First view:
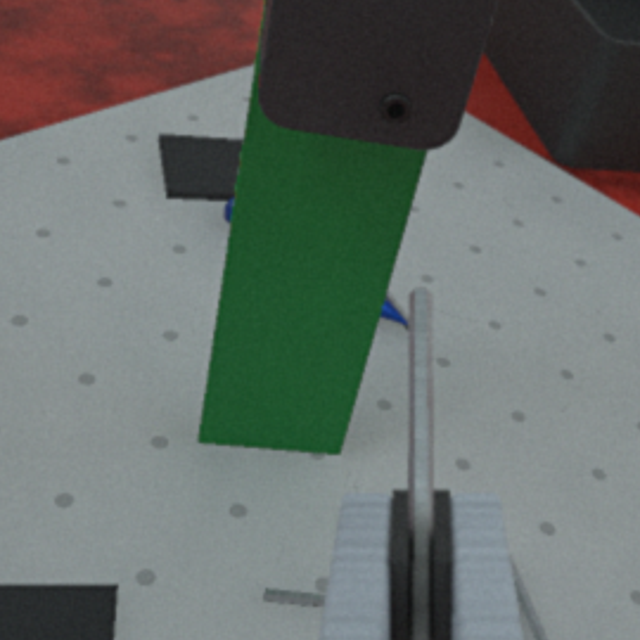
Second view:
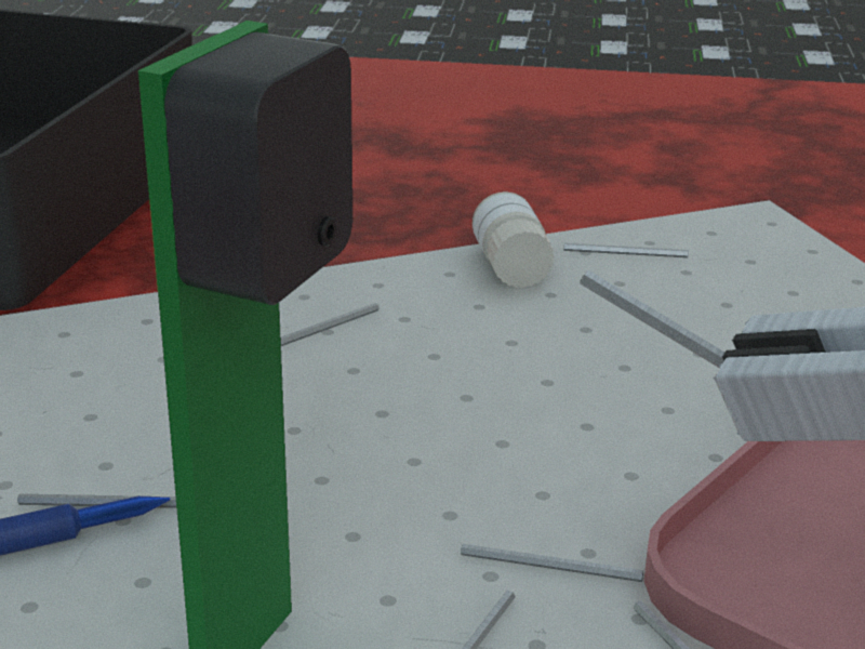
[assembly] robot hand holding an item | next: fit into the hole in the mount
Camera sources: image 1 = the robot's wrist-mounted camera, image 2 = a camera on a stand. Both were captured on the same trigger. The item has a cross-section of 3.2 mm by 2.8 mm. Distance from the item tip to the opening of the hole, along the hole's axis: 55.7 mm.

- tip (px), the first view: (420, 292)
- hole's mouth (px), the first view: (395, 110)
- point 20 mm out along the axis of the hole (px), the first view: (405, 170)
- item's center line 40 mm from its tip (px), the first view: (420, 582)
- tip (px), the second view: (583, 276)
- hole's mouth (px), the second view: (330, 231)
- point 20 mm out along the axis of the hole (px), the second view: (417, 250)
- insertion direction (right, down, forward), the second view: [-0.91, -0.21, 0.36]
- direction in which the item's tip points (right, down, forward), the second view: [-0.84, -0.52, 0.17]
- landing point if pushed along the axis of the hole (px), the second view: (325, 223)
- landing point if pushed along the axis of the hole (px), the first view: (389, 96)
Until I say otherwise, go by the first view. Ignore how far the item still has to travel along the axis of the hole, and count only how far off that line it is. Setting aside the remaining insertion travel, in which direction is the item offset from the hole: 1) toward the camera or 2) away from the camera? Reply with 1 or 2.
1
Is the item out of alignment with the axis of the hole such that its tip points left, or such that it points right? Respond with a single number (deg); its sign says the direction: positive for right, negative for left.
8
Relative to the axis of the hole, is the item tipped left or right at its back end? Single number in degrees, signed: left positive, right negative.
8
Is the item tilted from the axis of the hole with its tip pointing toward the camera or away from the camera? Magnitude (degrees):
toward, 20°
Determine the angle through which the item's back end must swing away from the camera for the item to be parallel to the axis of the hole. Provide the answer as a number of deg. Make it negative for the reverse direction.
-20
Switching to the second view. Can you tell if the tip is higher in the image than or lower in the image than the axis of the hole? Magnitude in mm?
higher, 2 mm
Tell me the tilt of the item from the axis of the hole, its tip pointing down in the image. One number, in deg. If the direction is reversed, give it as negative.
-19
